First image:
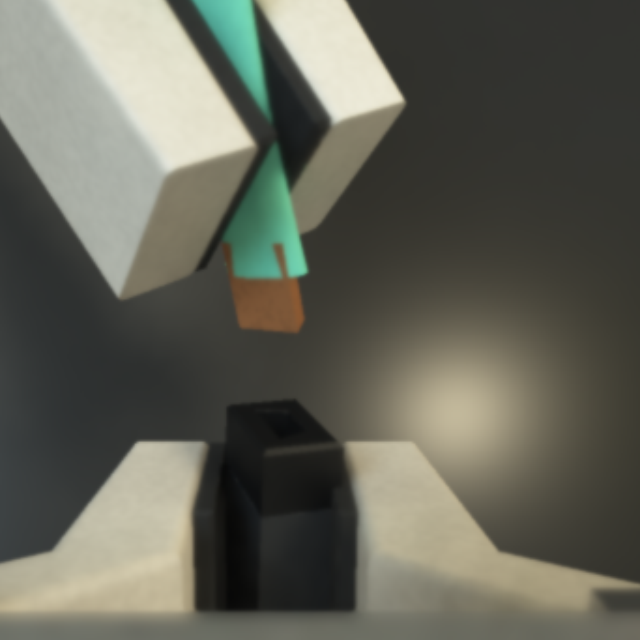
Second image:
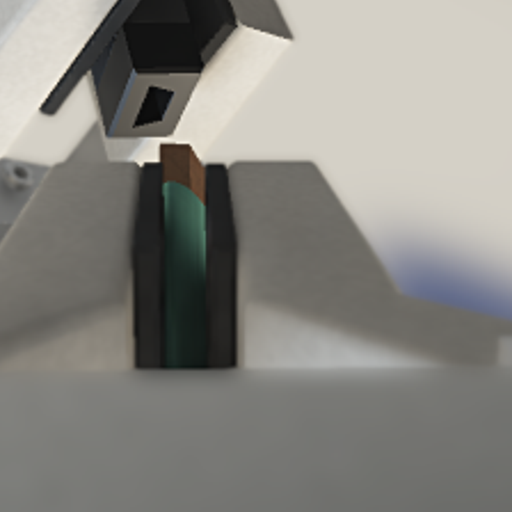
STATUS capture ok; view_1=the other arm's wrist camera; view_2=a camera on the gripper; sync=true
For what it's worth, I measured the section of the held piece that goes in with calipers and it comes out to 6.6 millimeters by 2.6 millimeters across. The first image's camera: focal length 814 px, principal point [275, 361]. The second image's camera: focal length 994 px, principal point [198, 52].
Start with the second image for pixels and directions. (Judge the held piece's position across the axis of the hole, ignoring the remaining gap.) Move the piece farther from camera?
Yes

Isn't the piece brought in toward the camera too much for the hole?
Yes

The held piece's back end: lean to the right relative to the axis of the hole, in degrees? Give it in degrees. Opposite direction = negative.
-12.8

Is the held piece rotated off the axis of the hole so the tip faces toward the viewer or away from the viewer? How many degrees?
Away, 4.6 degrees

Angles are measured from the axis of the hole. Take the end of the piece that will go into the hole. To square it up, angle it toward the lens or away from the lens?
Toward the lens

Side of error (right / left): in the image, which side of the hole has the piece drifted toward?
Right

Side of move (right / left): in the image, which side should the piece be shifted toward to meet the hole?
Left

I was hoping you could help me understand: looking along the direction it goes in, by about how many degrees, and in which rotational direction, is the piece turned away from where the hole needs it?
35.7° counterclockwise

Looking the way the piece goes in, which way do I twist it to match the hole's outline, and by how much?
Clockwise, 35.7°

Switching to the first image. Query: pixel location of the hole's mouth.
[282, 422]

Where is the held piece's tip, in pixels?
[276, 325]

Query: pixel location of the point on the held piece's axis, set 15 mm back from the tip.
[244, 159]

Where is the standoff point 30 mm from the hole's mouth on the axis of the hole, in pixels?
[296, 68]

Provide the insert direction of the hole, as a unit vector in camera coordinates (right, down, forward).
[-0.03, 0.95, 0.31]

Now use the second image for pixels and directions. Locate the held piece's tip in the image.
[184, 158]

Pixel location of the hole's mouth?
[154, 106]

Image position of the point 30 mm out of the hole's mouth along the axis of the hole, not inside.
[234, 402]

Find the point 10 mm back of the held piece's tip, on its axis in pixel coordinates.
[185, 255]

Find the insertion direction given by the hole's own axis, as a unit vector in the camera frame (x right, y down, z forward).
[-0.24, -0.77, 0.59]

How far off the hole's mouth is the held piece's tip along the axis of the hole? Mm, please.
8.2 mm

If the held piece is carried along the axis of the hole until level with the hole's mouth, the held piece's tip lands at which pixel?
[164, 88]

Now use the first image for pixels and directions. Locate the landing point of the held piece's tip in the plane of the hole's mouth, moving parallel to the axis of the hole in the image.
[273, 409]
